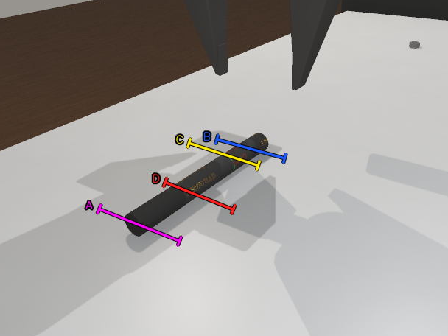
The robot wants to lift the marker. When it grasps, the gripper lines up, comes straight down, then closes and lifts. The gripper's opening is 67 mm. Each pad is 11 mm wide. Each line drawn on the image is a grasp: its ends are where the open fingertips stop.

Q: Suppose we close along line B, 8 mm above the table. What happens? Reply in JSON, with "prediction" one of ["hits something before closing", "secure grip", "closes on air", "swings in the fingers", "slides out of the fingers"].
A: {"prediction": "secure grip"}
